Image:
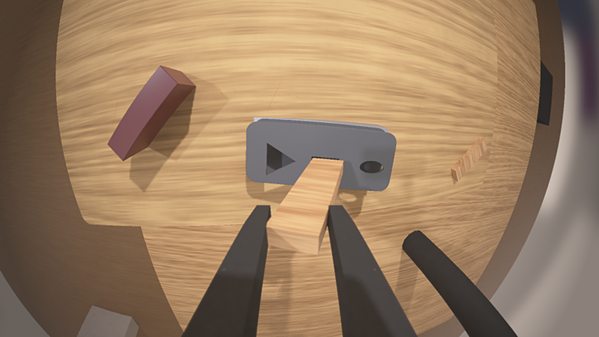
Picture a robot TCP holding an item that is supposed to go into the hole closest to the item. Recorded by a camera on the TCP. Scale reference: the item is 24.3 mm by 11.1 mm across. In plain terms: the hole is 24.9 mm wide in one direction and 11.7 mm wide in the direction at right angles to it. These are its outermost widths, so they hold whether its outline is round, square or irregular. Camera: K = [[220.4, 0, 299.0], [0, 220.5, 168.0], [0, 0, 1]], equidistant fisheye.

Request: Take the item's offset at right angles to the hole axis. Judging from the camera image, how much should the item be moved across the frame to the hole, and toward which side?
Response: 2 mm toward the left

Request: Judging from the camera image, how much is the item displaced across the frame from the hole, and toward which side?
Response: 2 mm toward the right

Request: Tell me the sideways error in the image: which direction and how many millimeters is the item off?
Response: Right, 2 mm

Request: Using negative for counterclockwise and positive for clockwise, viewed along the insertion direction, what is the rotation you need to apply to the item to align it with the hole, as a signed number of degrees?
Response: +4°

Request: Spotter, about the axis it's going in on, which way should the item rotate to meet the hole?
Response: Clockwise

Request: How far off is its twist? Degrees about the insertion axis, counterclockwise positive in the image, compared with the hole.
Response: +4

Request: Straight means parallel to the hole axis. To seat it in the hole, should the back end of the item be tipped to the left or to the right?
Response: right

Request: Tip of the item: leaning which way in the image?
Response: Right

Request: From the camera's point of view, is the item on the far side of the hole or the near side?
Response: The near side

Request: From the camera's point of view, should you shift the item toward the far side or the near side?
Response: The far side

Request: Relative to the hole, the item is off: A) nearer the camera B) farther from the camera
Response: A
